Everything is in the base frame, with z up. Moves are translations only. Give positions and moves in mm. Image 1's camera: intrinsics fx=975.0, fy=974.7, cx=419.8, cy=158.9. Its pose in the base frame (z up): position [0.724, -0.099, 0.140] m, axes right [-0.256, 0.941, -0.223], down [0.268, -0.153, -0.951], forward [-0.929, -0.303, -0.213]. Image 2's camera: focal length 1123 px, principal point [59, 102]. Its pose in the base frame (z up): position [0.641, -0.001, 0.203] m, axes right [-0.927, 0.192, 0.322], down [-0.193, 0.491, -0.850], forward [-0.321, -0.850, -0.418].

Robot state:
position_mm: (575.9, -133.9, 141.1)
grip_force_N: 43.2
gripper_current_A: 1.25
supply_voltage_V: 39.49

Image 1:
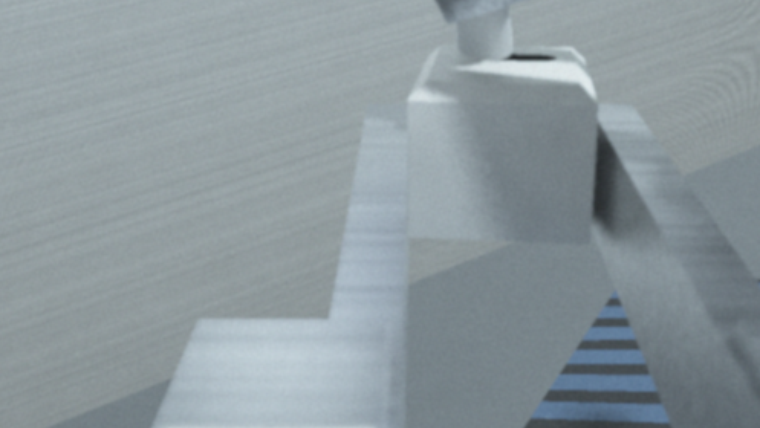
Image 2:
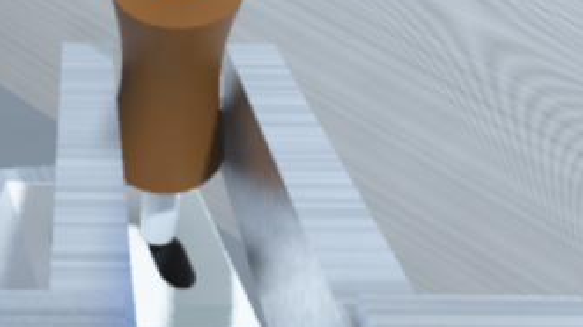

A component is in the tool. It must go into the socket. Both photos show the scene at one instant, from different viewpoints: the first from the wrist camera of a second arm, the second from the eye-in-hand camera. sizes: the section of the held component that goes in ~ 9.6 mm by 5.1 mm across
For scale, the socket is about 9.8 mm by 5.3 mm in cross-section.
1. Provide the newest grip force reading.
43.2 N
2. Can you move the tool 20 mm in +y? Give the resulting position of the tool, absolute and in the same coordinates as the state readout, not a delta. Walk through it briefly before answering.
Now at (575.9, -133.9, 141.1)
Move by (0.0, 20.0, 0.0)
x: 575.9 + 0.0 = 575.9
y: -133.9 + 20.0 = -113.9
z: 141.1 + 0.0 = 141.1
So: (575.9, -113.9, 141.1)
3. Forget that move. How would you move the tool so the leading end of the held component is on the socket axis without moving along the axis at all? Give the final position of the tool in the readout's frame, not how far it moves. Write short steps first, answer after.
Now at (575.9, -133.9, 141.1)
Move by (-1.3, 5.9, -1.4)
x: 575.9 - 1.3 = 574.6
y: -133.9 + 5.9 = -128.0
z: 141.1 - 1.4 = 139.7
So: (574.6, -128.0, 139.7)
